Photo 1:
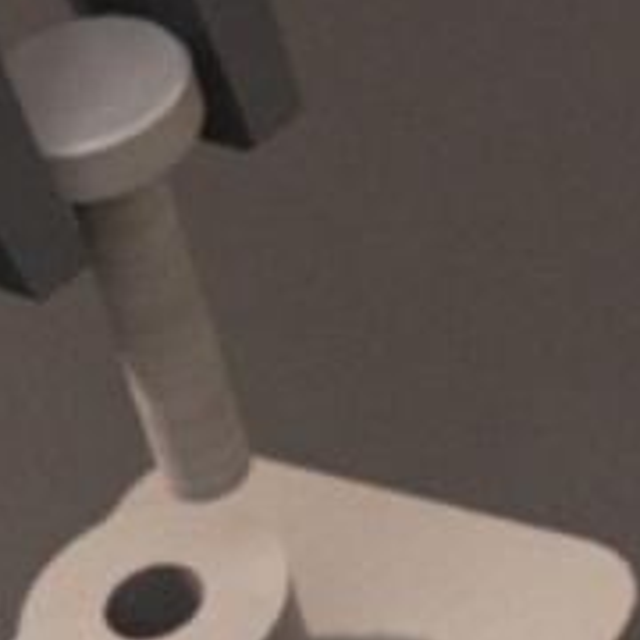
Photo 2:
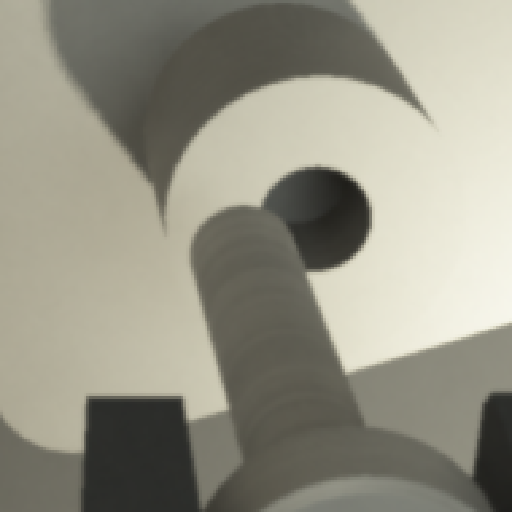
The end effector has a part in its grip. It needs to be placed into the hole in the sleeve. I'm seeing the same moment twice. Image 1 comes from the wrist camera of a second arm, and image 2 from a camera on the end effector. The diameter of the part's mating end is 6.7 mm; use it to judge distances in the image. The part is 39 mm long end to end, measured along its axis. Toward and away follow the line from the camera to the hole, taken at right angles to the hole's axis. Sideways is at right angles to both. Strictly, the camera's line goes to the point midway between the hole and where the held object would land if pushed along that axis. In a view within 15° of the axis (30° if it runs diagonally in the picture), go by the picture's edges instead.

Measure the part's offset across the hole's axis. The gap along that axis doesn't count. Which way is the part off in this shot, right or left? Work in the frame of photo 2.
It's off to the left.
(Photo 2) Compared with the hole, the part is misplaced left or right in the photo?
Left
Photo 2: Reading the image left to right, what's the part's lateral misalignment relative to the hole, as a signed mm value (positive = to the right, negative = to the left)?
-5 mm
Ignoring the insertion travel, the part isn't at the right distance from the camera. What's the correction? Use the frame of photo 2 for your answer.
Move it farther from the camera.
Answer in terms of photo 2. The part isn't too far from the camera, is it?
No, it isn't.
